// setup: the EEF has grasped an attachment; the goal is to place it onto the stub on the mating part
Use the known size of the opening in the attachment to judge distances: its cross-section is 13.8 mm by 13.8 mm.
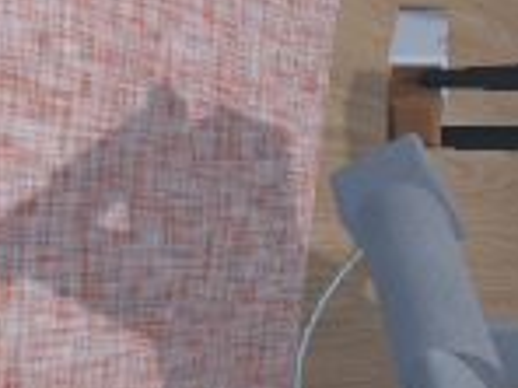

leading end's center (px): [391, 184]
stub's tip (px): [413, 126]
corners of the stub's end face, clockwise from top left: [394, 107], [431, 107], [431, 143], [395, 144]
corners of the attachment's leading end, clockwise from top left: [326, 174], [414, 128], [453, 194], [371, 236]
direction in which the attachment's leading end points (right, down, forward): [-0.20, -0.72, 0.67]
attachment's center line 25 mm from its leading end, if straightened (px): [384, 232]
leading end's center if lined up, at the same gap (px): [408, 171]
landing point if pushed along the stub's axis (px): [398, 138]
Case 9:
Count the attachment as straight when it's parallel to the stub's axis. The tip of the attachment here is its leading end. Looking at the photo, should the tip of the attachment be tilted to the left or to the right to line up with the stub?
To the right.
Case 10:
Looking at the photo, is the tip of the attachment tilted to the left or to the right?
To the left.
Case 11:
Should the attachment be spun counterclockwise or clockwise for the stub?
Clockwise
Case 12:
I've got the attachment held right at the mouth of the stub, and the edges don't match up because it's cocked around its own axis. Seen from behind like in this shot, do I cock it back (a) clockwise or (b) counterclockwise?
a
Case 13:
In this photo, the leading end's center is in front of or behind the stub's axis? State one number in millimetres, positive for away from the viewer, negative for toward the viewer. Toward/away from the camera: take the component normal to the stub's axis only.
4
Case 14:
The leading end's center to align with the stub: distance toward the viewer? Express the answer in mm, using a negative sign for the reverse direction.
4
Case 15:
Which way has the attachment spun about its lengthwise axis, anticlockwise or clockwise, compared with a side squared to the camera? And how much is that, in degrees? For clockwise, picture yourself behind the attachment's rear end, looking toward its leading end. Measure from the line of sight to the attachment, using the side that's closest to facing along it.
anticlockwise, 13 degrees
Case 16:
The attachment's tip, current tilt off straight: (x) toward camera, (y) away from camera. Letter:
x
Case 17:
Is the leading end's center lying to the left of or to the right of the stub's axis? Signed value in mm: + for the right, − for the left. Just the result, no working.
-3
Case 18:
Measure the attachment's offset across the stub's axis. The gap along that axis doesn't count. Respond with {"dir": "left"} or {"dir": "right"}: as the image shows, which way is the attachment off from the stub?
{"dir": "left"}
